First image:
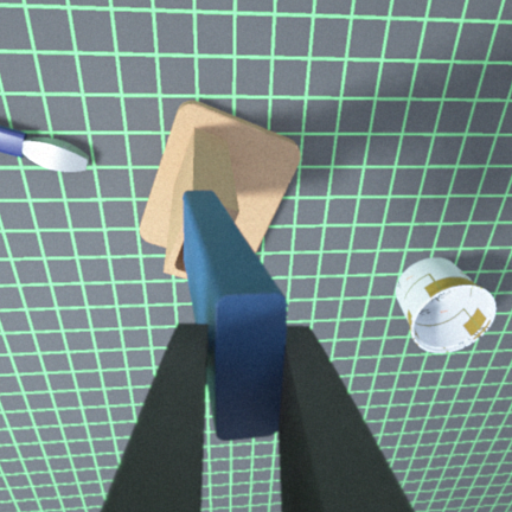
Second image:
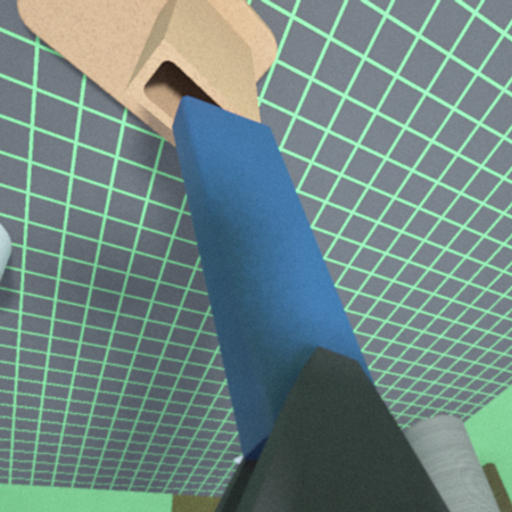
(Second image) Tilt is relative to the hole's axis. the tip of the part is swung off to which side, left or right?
left

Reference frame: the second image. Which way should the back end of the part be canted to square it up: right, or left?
It should be canted left.

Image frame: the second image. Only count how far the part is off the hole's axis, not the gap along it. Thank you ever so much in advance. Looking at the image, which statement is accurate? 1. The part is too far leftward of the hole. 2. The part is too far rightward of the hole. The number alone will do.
2

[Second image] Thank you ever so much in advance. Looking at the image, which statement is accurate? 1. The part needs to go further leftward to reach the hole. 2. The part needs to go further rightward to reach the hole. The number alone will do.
1

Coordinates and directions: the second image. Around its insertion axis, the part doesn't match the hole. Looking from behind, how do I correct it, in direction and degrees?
Clockwise by 19°

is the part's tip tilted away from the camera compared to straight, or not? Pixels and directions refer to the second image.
no

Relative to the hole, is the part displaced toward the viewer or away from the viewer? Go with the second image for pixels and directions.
Away from the viewer

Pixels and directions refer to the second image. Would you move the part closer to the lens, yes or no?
Yes
